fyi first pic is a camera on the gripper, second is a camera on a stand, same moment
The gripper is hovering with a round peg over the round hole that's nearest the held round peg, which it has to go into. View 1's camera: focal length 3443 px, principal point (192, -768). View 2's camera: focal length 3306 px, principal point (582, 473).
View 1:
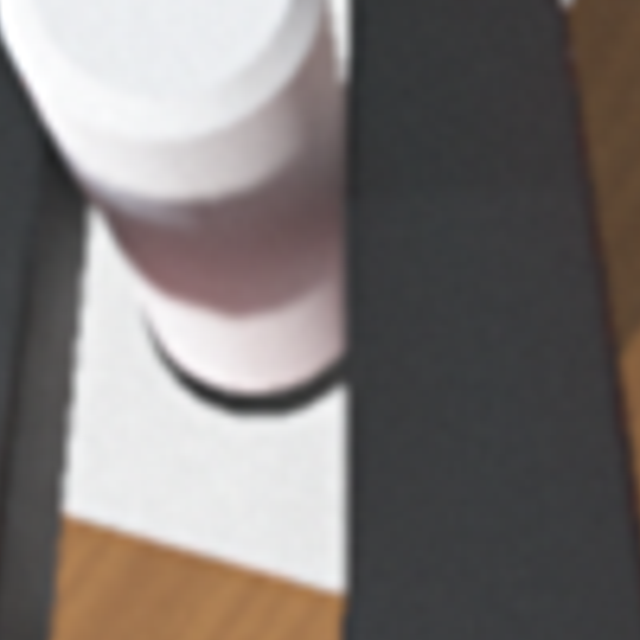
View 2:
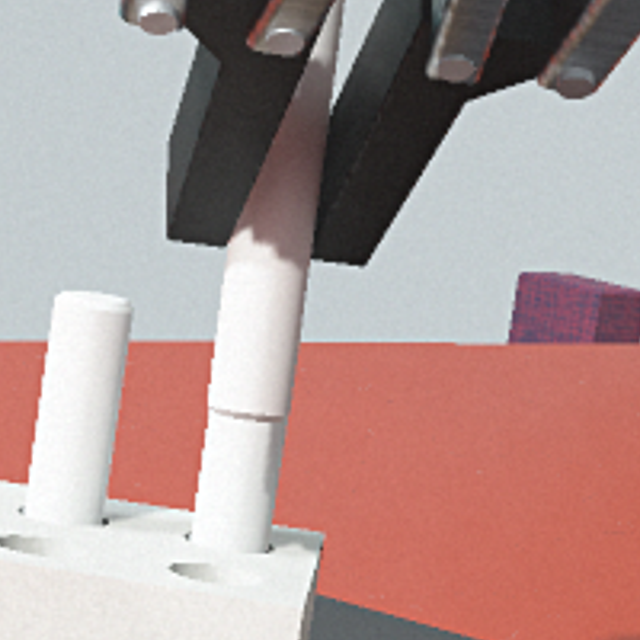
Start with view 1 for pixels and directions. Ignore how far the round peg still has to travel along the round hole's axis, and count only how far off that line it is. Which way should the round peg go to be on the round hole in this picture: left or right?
left
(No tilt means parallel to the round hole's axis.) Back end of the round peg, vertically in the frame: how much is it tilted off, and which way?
4°, up
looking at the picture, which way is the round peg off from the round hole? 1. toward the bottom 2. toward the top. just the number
1
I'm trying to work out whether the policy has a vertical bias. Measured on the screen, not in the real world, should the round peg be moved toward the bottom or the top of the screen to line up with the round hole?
Top
